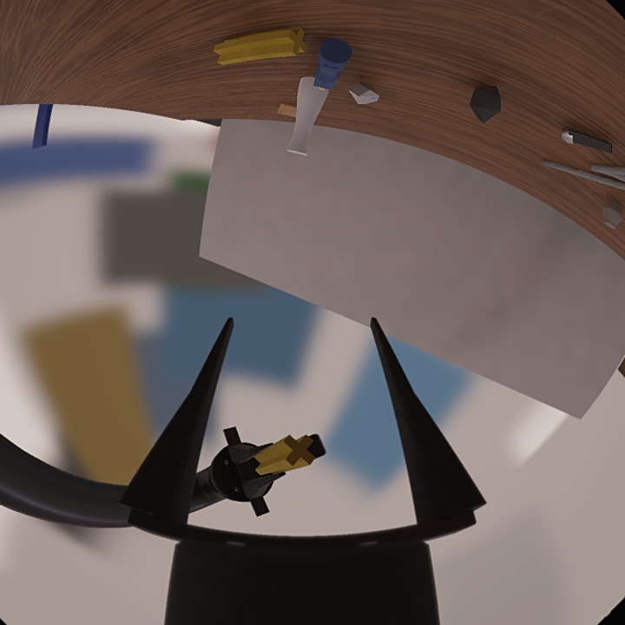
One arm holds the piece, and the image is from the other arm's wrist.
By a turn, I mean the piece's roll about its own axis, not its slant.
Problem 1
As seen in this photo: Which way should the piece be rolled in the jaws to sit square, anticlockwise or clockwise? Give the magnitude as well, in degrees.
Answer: 27° clockwise
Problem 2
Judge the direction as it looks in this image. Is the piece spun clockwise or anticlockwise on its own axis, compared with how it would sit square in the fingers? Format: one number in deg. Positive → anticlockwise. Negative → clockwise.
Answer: +27
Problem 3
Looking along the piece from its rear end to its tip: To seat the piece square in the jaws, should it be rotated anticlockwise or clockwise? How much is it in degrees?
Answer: 27° anticlockwise
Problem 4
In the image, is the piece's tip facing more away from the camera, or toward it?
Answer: Toward
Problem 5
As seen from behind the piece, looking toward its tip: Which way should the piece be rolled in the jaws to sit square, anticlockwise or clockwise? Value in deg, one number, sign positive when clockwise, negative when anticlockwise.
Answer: -27
